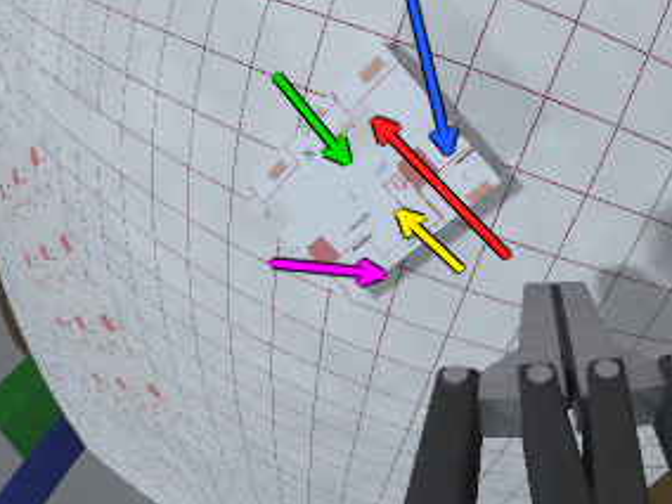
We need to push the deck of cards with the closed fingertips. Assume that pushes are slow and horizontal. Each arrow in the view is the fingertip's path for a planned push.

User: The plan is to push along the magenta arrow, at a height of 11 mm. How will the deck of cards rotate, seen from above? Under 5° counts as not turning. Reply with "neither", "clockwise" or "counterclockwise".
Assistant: counterclockwise
